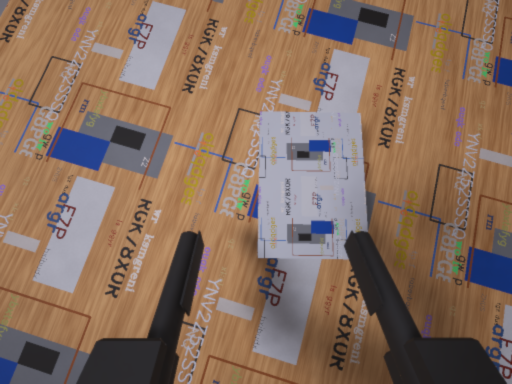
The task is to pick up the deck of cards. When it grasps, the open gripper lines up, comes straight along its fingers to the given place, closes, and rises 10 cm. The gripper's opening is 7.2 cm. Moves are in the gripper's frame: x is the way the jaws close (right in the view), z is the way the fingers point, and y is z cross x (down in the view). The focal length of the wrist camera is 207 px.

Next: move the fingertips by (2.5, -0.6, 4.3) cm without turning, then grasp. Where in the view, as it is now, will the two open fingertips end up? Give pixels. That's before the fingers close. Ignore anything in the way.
(252, 175) and (365, 176)

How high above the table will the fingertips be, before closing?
1.5 cm

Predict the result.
It's held firmly, and lifts cleanly.

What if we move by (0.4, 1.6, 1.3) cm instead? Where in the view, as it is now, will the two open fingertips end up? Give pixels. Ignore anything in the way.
(217, 236) and (337, 236)

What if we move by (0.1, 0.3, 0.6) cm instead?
(206, 231) and (342, 231)

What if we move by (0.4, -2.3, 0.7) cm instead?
(207, 194) and (366, 195)

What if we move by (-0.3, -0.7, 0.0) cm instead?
(194, 229) and (345, 229)
